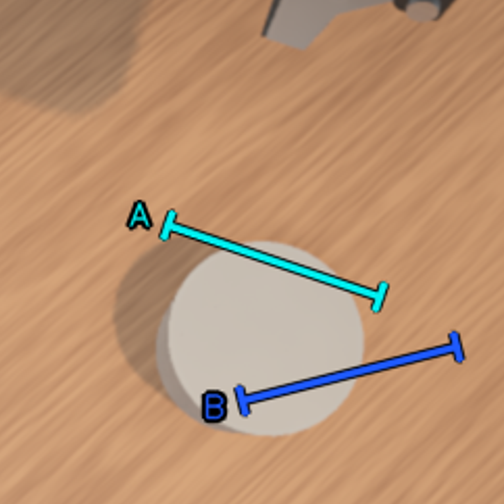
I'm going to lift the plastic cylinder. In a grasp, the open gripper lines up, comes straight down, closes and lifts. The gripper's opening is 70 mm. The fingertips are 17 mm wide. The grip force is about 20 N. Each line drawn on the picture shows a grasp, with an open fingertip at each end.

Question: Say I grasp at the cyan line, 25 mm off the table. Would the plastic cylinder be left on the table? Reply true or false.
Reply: true
